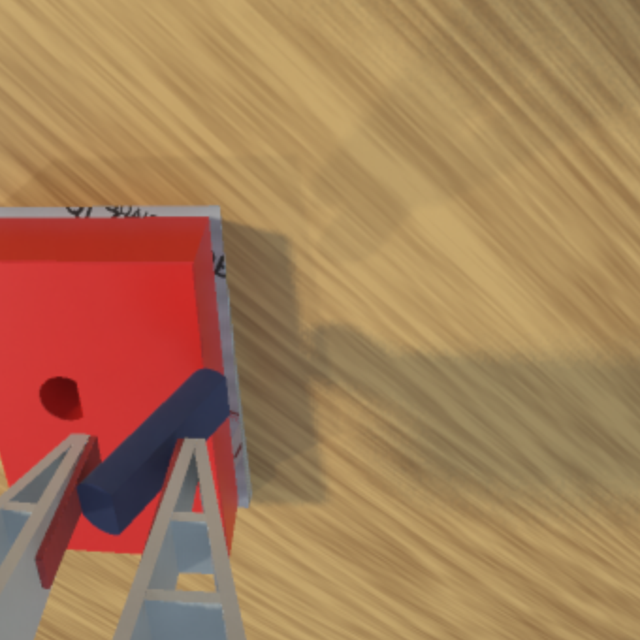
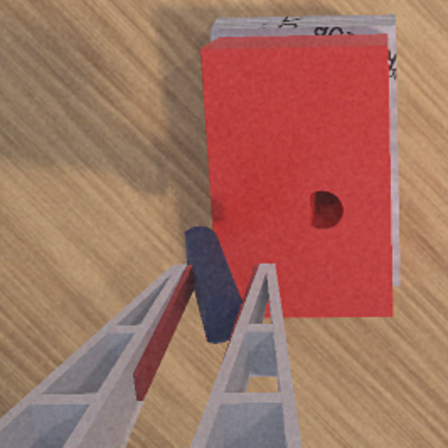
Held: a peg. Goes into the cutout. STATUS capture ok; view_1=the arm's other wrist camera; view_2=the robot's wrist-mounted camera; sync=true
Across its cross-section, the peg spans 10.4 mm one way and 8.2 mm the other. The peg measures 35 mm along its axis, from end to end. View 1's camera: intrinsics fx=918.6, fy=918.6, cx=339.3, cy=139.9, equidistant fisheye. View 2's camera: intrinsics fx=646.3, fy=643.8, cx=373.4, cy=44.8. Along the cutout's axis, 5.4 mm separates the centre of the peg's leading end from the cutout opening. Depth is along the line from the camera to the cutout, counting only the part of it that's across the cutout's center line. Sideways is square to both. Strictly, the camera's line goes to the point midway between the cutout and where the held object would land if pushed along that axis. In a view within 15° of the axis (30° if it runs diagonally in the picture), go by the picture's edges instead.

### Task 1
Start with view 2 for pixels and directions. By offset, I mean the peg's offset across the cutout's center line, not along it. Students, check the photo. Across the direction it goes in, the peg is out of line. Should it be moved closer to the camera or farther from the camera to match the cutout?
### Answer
Closer
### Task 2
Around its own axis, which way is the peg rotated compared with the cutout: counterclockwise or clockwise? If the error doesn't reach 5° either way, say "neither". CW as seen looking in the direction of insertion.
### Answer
neither
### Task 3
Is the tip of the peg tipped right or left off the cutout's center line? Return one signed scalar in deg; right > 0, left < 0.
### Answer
-21.0
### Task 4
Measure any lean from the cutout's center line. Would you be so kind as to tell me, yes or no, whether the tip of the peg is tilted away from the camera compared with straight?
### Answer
Yes
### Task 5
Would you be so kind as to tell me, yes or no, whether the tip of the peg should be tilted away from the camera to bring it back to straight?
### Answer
No
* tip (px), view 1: [214, 392]
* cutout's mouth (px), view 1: [65, 399]
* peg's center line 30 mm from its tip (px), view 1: [119, 490]
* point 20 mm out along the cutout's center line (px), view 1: [36, 463]
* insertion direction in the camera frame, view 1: [0.01, -0.34, 0.94]
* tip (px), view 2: [197, 245]
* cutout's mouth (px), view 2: [322, 210]
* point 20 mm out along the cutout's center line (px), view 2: [314, 247]
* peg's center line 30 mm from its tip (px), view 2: [216, 306]
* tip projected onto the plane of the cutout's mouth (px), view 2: [203, 235]
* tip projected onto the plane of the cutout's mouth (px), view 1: [217, 375]
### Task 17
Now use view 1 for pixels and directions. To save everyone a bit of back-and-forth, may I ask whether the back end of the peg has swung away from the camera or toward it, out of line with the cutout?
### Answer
Away
